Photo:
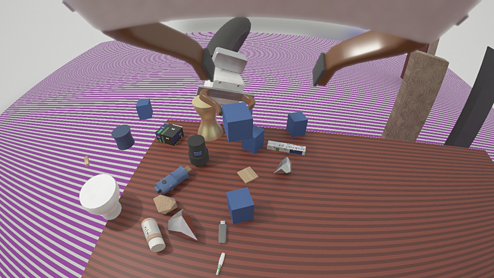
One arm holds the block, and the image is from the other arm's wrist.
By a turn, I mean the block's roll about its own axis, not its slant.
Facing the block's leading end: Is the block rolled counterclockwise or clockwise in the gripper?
Counterclockwise

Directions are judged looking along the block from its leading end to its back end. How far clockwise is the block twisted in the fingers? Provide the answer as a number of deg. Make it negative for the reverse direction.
-18.7

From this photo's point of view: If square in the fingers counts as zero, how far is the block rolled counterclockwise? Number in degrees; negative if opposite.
18.7

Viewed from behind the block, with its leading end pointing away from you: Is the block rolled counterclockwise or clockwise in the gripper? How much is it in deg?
18.7° clockwise
